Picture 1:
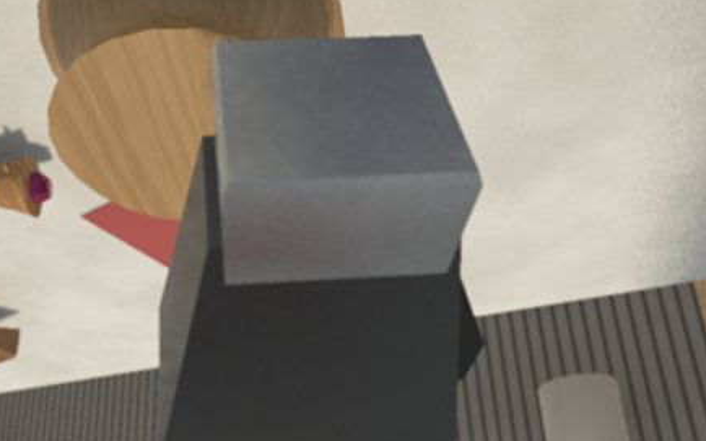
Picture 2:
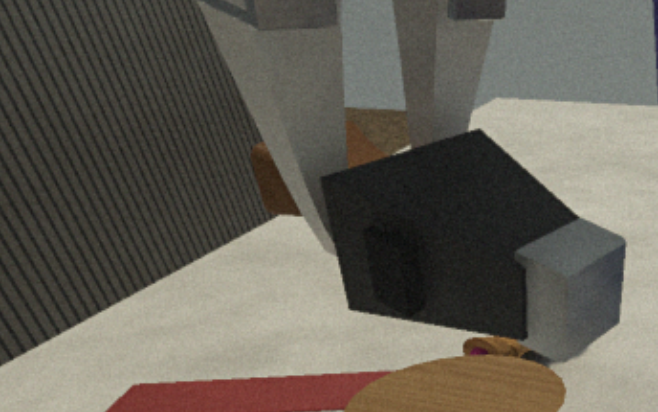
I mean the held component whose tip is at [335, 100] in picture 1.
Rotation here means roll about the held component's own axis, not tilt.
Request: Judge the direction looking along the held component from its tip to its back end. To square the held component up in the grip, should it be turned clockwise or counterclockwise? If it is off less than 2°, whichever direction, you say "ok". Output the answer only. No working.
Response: Clockwise
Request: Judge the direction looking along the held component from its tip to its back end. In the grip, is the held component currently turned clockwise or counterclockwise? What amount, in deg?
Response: Counterclockwise, 3.9°
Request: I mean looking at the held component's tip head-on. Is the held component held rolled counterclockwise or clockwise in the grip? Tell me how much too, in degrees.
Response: Counterclockwise, 3.9°
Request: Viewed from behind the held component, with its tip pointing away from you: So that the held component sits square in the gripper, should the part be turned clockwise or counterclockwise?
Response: Counterclockwise
